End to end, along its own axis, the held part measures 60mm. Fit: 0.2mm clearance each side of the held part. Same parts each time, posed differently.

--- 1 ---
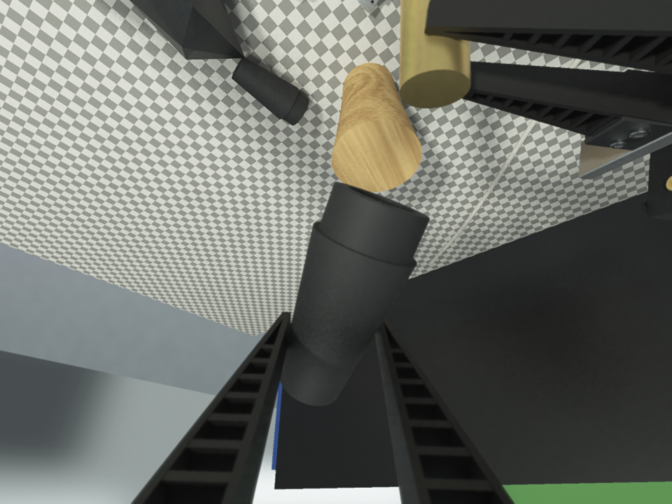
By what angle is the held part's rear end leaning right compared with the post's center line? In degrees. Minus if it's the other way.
-22.0
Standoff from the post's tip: 30.4 mm

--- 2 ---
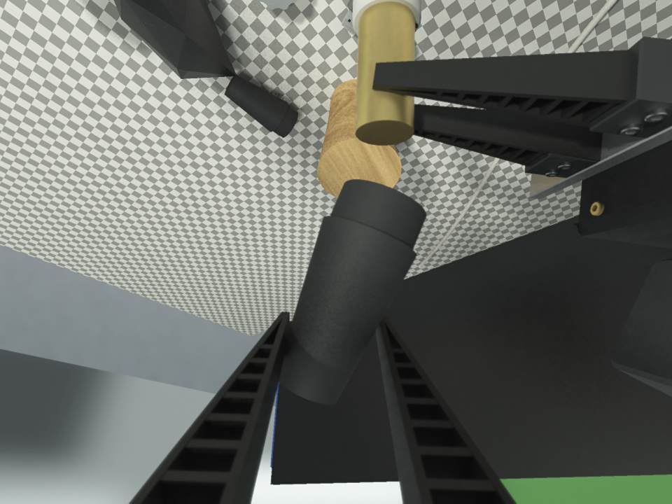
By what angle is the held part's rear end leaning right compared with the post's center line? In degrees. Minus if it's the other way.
-20.9
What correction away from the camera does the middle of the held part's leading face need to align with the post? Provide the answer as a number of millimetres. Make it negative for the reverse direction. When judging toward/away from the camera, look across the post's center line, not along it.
+3.1
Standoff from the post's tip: 22.7 mm
